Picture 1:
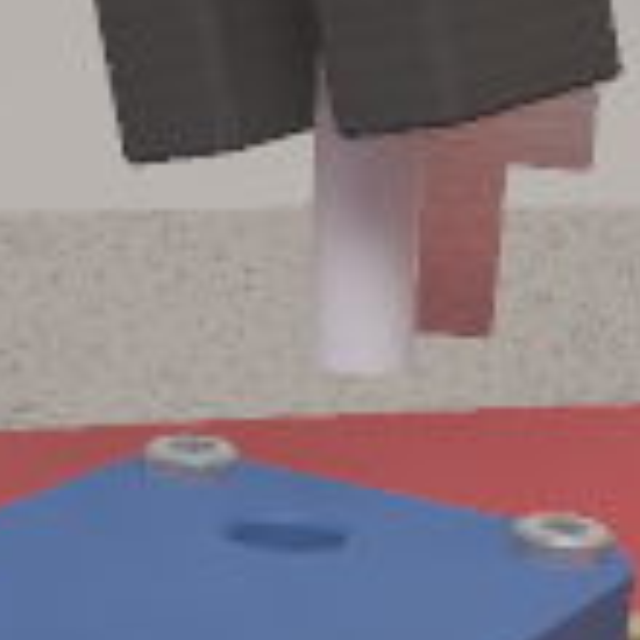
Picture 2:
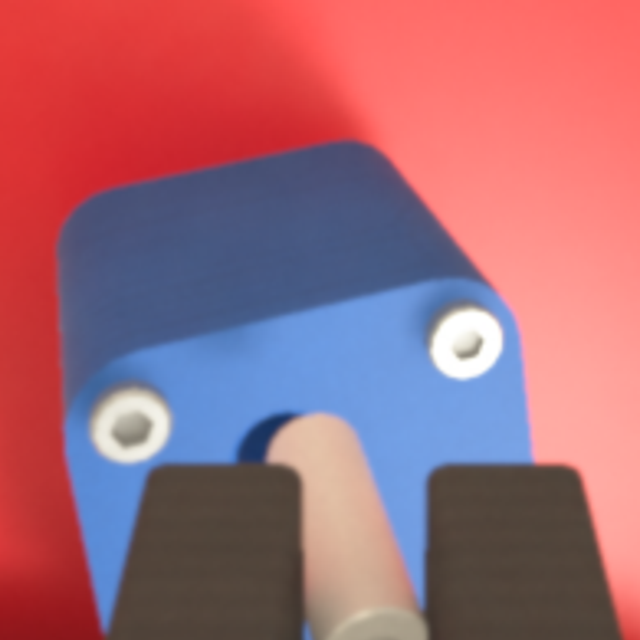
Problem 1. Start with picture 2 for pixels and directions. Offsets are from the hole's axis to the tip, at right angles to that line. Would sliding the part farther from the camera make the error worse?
No
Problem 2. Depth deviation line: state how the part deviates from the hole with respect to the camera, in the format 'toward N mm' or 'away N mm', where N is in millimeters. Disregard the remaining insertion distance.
toward 6 mm
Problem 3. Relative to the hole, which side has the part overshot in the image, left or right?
Right
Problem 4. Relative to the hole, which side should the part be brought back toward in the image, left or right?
Left
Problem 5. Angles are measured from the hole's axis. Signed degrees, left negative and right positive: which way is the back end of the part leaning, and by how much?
-2°
